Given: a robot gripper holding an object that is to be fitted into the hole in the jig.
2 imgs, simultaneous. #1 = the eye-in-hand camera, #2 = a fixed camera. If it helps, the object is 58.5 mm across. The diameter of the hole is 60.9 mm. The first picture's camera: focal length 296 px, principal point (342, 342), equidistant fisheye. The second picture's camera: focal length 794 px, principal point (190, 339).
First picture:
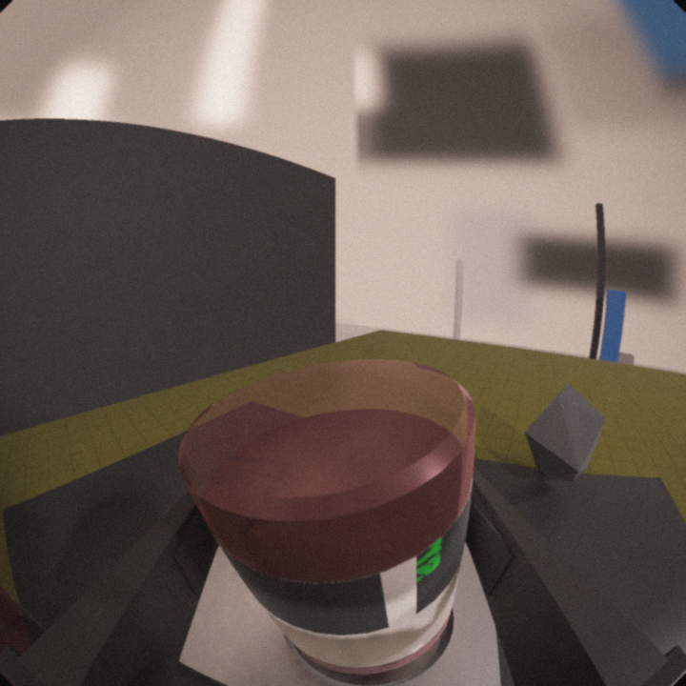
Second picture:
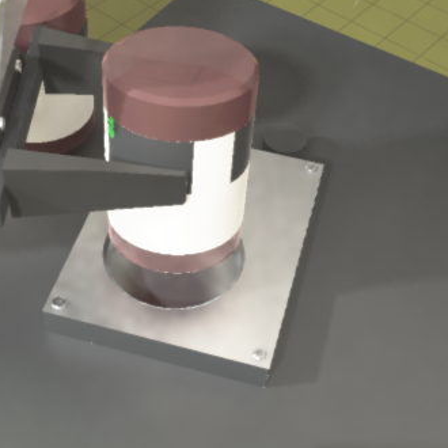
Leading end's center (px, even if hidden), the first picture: (366, 602)
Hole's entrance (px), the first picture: (369, 614)
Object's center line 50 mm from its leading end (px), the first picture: (344, 514)
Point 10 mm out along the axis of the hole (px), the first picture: (370, 604)
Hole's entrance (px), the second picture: (174, 252)
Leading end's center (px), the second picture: (174, 232)
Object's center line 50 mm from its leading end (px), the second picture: (178, 133)
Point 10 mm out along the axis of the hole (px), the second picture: (174, 237)
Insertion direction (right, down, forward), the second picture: [-0.04, 0.56, 0.83]
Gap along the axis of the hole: 11.8 mm
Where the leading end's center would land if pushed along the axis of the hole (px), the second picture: (174, 249)
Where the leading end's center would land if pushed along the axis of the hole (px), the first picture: (364, 615)

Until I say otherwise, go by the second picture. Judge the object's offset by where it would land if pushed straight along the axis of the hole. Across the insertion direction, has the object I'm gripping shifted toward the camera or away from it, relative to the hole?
It has shifted away from the camera.

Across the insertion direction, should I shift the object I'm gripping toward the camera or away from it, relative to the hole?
I should shift it toward the camera.

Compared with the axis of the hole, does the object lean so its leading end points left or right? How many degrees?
0°

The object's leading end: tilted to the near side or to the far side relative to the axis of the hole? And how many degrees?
Near side, 9°

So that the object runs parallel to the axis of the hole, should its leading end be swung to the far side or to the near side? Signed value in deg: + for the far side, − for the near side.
9
